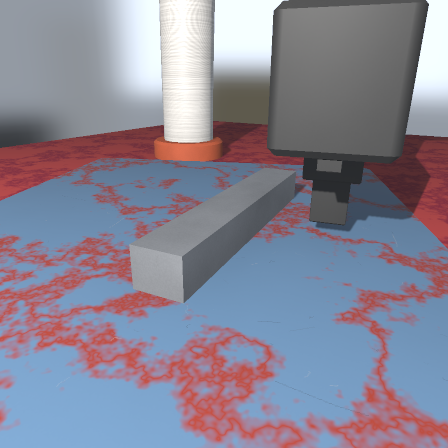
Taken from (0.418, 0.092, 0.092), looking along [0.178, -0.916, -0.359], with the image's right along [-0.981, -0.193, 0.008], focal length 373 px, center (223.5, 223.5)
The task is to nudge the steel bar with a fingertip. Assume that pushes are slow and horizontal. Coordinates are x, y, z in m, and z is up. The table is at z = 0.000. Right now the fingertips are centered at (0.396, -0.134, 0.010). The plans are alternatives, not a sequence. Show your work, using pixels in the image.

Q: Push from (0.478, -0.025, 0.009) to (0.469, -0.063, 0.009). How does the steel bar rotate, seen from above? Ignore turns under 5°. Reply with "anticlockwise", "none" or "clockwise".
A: Center of mass: (236, 214)
Path: (131, 305) to (181, 264)
The line of the push goes through the center of mass.
That leaves almost no lever to turn it.
Answer: none

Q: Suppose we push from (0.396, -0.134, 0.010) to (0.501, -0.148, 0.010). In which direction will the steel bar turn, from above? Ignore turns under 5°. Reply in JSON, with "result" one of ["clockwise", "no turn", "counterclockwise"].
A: Center of mass: (236, 214)
Path: (327, 221) to (173, 203)
Looking along the push, its line passes 0.009 m right of the center of mass.
Pushing on the right turns it counterclockwise.
Answer: {"result": "counterclockwise"}

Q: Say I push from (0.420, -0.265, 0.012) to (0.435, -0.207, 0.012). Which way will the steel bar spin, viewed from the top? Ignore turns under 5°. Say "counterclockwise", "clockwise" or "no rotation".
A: Center of mass: (236, 214)
Path: (293, 170) to (273, 185)
Looking along the push, its line passes 0.001 m right of the center of mass.
That leaves almost no lever to turn it.
Answer: no rotation

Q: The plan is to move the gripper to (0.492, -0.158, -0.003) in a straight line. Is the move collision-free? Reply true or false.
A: Path of the gripper's tip: (327, 221) to (190, 217)
Height above the table: 0.010 m to -0.003 m
After 0.031 m, a finger hits the steel bar at (266, 192).
Answer: false

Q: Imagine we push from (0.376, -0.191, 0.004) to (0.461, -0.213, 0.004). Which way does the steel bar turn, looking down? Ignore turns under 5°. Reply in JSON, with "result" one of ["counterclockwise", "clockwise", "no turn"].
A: Center of mass: (236, 214)
Path: (348, 205) to (243, 190)
Looking along the push, its line passes 0.076 m right of the center of mass.
Pushing on the right turns it counterclockwise.
Answer: {"result": "counterclockwise"}
